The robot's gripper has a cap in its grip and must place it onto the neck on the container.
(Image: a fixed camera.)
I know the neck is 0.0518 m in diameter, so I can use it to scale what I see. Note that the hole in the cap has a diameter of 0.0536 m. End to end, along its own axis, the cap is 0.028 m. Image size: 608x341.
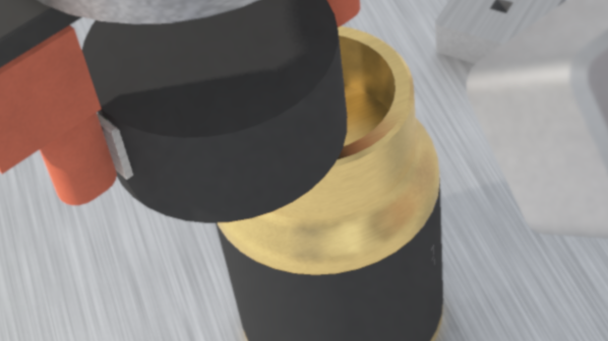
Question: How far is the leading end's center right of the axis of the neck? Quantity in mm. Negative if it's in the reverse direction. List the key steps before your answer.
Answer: Leading end at (228, 129), neck at (311, 90)
Gap along the axis ≈ 8.2 mm
Pushed straight on, it lands at (233, 152)
Its miss has a component of 88.0 px left
Scale that way ≈ 4.04 px/mm
Offset = 88.0 / 4.04 = 21.8 mm
So: -21.8

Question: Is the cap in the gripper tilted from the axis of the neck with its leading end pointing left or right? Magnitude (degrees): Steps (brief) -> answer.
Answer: Leading end at (228, 129)
20 mm back along its center line: (215, 69)
If it were straight, that would be at (215, 69)
The difference has a component of 0.3 px right
At about 4.47 px/mm, that's 0.3 / 4.47 = 0.1 mm
Its tail end leans asin(0.1 / 20) = 0° that way
So: 0 degrees

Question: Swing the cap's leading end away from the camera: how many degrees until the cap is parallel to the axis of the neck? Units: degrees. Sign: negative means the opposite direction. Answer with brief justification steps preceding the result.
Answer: Leading end at (228, 129)
20 mm back along its center line: (215, 69)
If it were straight, that would be at (215, 69)
The difference has a component of 0.1 px toward the camera
At about 3.04 px/mm, that's 0.1 / 3.04 = 0.0 mm
Its tail end leans asin(0.0 / 20) = 0° that way
So: 0

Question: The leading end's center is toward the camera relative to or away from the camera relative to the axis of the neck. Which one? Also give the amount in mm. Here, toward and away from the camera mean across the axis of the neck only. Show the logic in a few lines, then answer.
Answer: Leading end at (228, 129), neck at (311, 90)
Gap along the axis ≈ 8.2 mm
Pushed straight on, it lands at (233, 152)
Its miss has a component of 47.4 px toward the camera
Scale that way ≈ 2.9 px/mm
Offset = 47.4 / 2.9 = 16.3 mm
So: Toward, 16.3 mm
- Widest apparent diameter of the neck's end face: 196 px
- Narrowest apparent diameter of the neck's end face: 137 px
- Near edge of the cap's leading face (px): (241, 221)
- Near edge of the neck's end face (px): (327, 162)
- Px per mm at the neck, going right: 3.9
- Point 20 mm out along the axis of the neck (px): (303, 32)
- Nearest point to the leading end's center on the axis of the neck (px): (308, 67)
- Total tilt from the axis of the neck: 0 degrees
